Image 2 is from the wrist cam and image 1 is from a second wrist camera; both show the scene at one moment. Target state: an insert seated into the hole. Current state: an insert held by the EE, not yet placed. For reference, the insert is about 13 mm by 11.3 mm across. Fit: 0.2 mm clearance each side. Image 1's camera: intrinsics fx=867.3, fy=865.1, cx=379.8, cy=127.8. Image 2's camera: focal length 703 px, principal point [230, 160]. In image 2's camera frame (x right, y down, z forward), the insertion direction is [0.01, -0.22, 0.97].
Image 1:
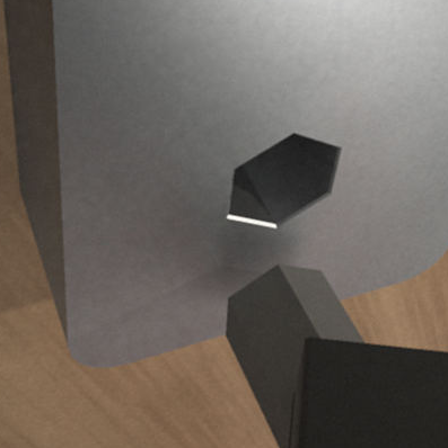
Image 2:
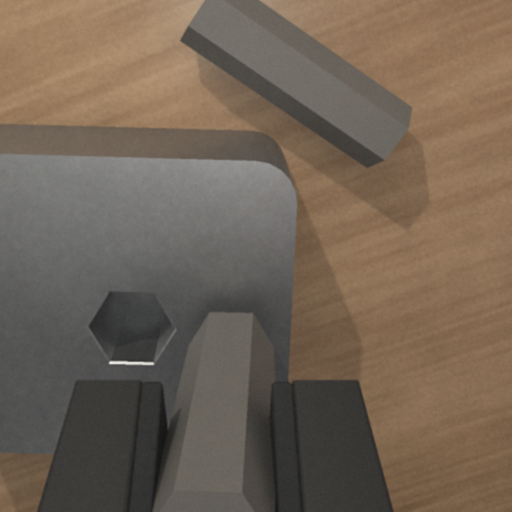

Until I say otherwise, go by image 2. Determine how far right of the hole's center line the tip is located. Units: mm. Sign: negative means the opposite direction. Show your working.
Tip at [231, 347], hole at [131, 328]
Gap along the axis ≈ 3.7 mm
Pushed straight in, it lands at [231, 335]
Its miss has a component of 99.9 px right
Scale that way ≈ 6.39 px/mm
Offset = 99.9 / 6.39 = 15.6 mm
Final answer: 15.6

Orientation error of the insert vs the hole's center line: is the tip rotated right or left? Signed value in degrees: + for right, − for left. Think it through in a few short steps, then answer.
Tip at [231, 347]
30 mm back along its center line: [215, 478]
If it were straight, that would be at [229, 478]
The difference has a component of 14.0 px left
At about 9.07 px/mm, that's 14.0 / 9.07 = 1.5 mm
Its rear end leans asin(1.5 / 30) = 3° that way, so its tip points right
Final answer: 3
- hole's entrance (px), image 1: [284, 182]
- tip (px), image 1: [273, 302]
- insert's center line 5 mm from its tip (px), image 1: [291, 335]
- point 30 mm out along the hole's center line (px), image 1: [424, 420]
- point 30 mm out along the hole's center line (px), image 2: [93, 447]
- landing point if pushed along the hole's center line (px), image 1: [261, 278]

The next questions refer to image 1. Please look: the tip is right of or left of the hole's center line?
left

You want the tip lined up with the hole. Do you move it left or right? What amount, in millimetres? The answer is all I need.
7.3 mm right
